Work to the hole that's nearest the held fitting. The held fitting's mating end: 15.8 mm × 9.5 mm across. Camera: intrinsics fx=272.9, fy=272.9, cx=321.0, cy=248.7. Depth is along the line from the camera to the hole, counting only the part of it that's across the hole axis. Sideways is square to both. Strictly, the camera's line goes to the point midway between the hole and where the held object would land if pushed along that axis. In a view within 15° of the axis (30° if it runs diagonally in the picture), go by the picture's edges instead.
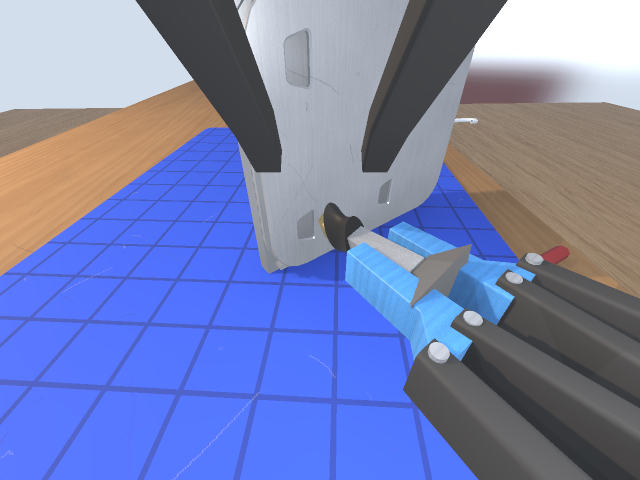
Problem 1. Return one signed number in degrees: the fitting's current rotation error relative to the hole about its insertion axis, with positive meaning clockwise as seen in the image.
-19

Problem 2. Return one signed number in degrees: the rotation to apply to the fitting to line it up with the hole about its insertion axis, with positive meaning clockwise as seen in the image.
19

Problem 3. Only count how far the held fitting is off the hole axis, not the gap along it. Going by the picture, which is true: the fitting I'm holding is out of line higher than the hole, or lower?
higher

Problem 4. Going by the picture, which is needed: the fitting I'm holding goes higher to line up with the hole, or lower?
lower
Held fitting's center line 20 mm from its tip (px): (354, 241)
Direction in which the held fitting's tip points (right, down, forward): [-0.62, -0.49, 0.62]
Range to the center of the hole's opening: 13.8 cm
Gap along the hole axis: 8.5 mm
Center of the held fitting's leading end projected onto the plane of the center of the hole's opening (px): (315, 214)
